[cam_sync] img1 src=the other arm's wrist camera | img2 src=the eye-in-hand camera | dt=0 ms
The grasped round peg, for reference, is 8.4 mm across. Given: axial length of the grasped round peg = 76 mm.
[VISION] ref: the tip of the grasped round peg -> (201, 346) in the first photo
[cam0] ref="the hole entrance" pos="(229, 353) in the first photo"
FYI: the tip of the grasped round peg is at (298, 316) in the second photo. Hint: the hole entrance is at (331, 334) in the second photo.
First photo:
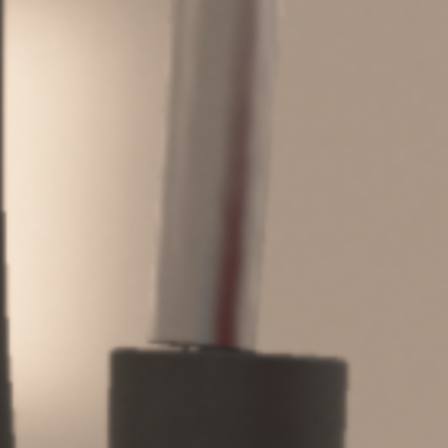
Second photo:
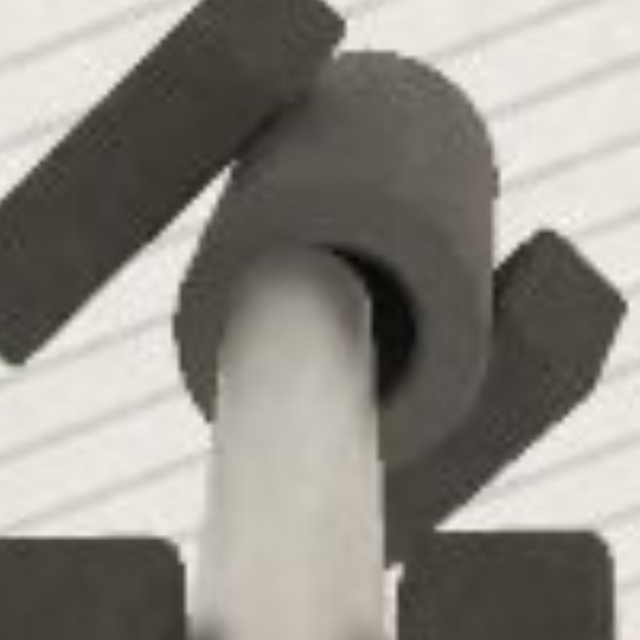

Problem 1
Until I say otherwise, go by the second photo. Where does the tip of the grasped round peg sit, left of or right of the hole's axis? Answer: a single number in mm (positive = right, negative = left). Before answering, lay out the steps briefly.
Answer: Tip at (298, 316), hole at (331, 334)
Gap along the axis ≈ 0.4 mm
Pushed straight in, it lands at (299, 314)
Its miss has a component of 32.0 px left
Scale that way ≈ 17.19 px/mm
Offset = 32.0 / 17.19 = 1.9 mm
=> -1.9

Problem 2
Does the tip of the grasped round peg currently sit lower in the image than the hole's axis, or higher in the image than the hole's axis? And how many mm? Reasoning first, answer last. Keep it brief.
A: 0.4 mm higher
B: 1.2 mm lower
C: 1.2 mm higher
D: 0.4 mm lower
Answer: Tip at (298, 316), hole at (331, 334)
Gap along the axis ≈ 0.4 mm
Pushed straight in, it lands at (299, 314)
Its miss has a component of 19.9 px up in the image
Scale that way ≈ 16.69 px/mm
Offset = 19.9 / 16.69 = 1.2 mm
=> C

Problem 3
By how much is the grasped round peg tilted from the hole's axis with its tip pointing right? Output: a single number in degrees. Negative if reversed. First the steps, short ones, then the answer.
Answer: Tip at (298, 316)
50 mm back along its center line: (289, 587)
If it were straight, that would be at (221, 586)
The difference has a component of 68.1 px right
At about 22.98 px/mm, that's 68.1 / 22.98 = 3.0 mm
Its back end leans asin(3.0 / 50) = 3° that way, so its tip points left
=> -3

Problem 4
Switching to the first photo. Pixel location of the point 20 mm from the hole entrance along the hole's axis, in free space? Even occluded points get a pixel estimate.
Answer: (237, 85)

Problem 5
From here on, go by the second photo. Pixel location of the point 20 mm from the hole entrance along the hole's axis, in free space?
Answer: (309, 426)

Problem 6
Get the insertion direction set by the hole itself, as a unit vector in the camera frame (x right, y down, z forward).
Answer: [-0.03, -0.29, 0.96]

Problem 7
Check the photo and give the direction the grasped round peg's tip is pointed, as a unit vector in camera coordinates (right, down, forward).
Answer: [-0.09, -0.29, 0.95]

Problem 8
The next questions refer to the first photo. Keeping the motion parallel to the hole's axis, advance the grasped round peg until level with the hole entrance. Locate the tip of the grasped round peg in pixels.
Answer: (201, 351)

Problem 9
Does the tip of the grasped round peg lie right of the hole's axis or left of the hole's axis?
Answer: Left

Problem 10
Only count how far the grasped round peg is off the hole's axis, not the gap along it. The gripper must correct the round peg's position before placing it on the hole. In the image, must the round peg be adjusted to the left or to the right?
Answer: To the right

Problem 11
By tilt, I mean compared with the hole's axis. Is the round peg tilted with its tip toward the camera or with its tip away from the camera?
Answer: It's tilted 2° with its tip toward the camera.
